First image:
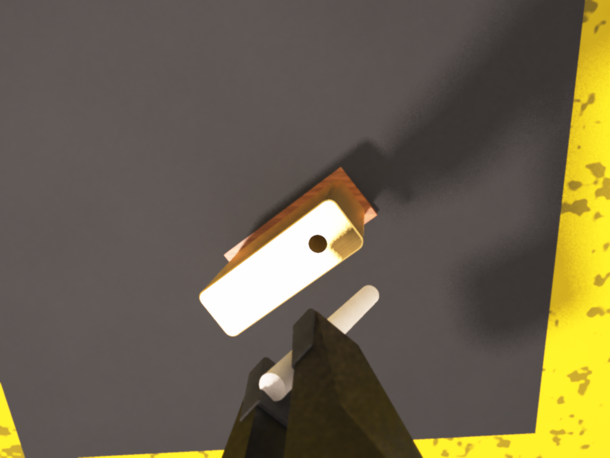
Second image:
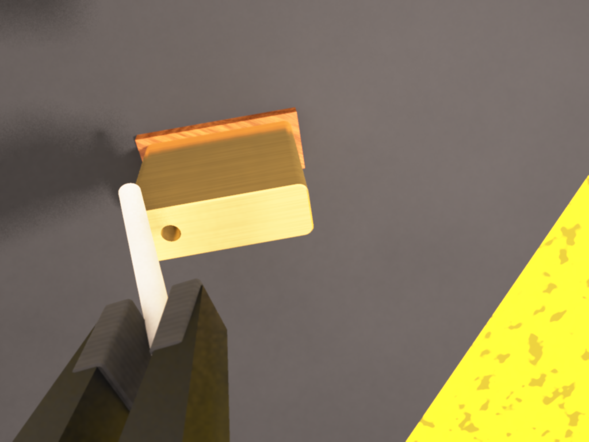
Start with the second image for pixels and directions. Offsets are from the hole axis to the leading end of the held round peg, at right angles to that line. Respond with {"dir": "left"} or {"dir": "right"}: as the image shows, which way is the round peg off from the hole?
{"dir": "left"}
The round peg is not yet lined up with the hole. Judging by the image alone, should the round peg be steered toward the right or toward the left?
Toward the right
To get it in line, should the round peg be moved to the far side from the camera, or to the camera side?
To the far side from the camera, 17.8 mm.
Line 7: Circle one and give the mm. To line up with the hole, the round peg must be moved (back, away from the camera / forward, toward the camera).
Back, away from the camera, 17.8 mm
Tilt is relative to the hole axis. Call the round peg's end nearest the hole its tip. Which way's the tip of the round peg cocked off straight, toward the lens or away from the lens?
Toward
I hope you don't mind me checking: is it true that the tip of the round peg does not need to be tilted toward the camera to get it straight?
Yes
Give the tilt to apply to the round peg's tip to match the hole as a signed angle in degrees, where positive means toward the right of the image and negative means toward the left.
+17°
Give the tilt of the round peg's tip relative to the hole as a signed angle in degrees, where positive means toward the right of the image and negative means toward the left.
-17°
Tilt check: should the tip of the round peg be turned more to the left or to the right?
right
